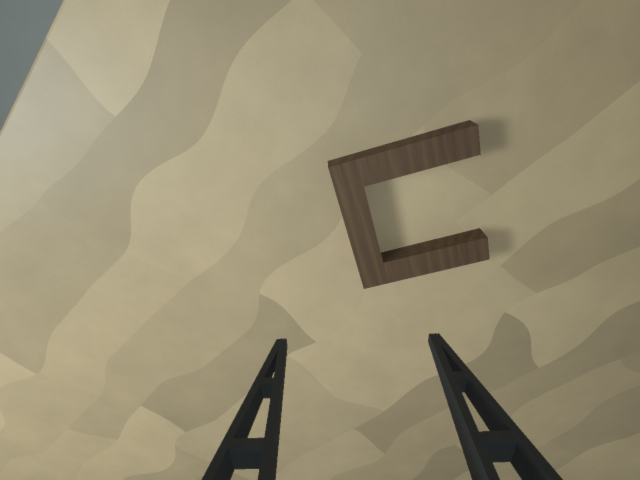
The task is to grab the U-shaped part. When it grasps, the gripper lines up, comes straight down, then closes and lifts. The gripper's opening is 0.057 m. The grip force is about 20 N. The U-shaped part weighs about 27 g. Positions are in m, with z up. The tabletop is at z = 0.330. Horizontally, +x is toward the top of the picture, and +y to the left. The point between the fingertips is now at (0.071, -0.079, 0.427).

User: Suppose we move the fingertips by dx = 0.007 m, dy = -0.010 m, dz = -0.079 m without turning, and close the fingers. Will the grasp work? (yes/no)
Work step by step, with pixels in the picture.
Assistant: Open fingertips: (314, 234) and (412, 230)
Their height above the table: 0.018 m
Way in: clear.
Between the pads: nothing. They close 0.006 m short of it.
Answer: no

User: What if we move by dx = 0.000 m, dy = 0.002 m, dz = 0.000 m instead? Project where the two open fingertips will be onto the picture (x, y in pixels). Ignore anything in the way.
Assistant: (281, 342) and (422, 337)

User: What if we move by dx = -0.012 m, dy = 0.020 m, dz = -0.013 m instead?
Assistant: (247, 341) and (373, 336)

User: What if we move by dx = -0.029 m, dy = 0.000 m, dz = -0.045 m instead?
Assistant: (295, 322) and (399, 318)
